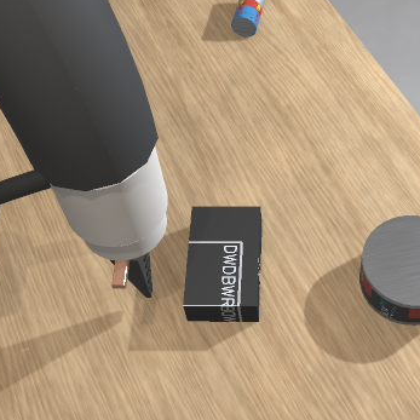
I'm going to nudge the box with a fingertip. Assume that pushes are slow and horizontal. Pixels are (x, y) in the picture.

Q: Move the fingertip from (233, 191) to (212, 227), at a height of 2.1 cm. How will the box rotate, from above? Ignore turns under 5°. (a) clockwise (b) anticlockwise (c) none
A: b
